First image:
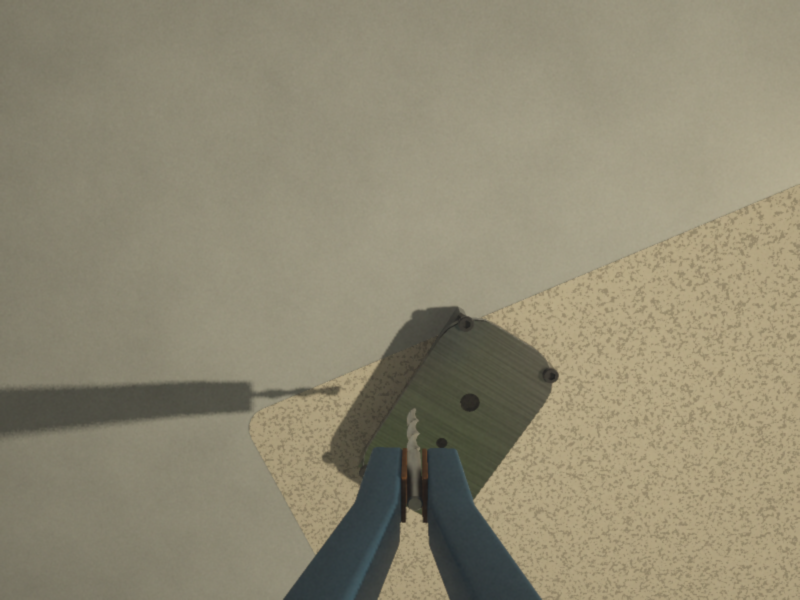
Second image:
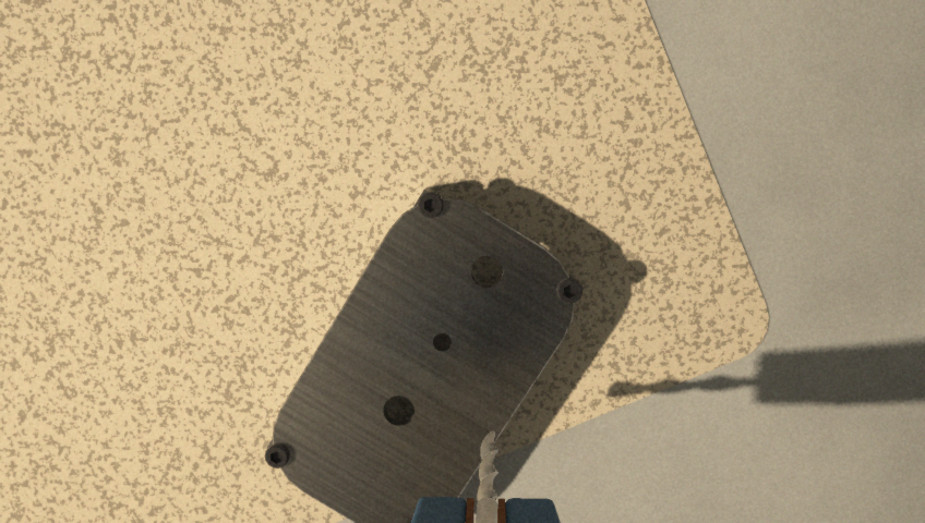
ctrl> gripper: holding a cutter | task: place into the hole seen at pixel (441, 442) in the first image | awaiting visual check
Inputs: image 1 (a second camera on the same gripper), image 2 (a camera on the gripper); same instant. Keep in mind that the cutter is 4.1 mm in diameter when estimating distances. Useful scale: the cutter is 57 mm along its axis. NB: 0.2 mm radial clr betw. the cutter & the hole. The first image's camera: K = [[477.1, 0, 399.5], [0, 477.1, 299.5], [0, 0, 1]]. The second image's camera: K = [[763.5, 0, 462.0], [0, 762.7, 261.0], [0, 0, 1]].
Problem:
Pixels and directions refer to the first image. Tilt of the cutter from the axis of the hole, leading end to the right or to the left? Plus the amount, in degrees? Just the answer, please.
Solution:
Left, 0.9°
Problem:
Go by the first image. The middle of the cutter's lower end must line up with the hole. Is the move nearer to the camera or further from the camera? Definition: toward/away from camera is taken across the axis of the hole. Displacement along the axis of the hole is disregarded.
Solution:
Further
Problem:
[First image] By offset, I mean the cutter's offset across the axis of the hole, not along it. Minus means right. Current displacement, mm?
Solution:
10.5 mm
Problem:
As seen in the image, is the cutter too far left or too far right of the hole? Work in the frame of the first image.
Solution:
Too far left
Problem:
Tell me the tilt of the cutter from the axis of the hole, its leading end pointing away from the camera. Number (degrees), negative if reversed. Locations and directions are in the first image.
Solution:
2.0
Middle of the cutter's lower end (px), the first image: (412, 412)
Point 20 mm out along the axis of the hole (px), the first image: (444, 470)
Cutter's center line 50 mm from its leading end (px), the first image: (414, 489)
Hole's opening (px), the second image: (442, 342)
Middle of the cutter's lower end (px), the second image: (490, 438)
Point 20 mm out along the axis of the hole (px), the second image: (436, 365)
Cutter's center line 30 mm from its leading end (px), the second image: (487, 503)
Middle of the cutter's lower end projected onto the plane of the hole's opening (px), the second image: (490, 418)
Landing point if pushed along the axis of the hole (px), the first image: (412, 398)
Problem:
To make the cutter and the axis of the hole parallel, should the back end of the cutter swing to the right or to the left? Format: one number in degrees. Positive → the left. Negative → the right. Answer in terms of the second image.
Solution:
-0.6
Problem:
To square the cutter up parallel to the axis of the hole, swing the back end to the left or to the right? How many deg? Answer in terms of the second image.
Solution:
Right, 0.6°
